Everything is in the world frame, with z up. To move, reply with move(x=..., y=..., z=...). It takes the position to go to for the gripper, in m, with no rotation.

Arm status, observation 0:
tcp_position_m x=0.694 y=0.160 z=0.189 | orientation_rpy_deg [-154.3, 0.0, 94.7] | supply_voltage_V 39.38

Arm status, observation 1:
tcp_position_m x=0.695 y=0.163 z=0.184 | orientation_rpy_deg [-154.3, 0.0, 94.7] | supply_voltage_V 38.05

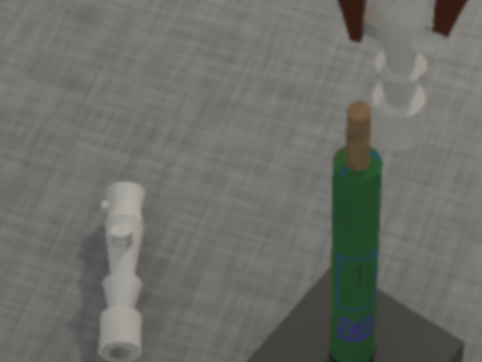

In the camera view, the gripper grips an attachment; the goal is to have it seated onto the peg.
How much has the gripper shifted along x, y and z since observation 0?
x=0.001 y=0.003 z=-0.005

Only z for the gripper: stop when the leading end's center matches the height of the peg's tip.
move(x=0.695, y=0.163, z=0.178)

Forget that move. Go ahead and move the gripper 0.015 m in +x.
move(x=0.710, y=0.163, z=0.184)
